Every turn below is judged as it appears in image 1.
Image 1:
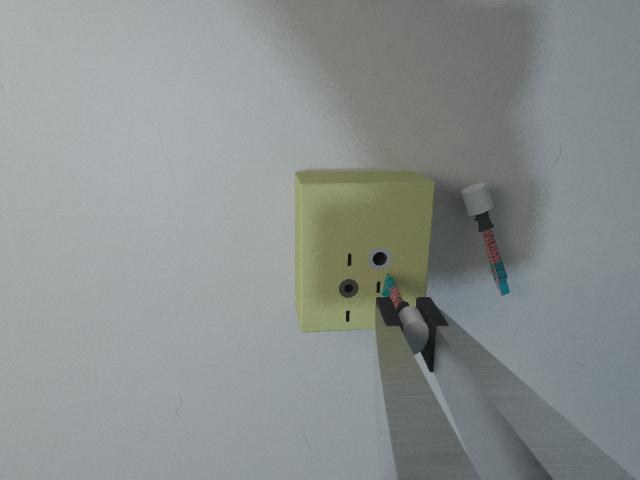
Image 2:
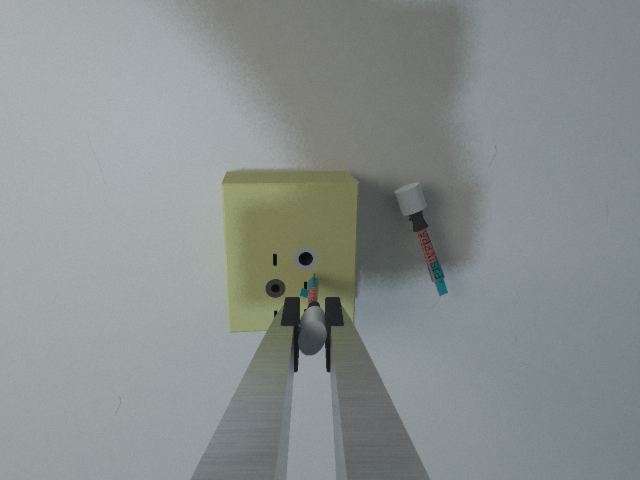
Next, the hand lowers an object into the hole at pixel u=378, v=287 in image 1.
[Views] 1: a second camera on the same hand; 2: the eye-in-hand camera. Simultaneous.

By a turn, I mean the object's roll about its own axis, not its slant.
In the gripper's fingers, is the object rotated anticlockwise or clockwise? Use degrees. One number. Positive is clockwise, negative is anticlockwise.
17

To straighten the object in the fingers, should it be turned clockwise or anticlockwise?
Anticlockwise
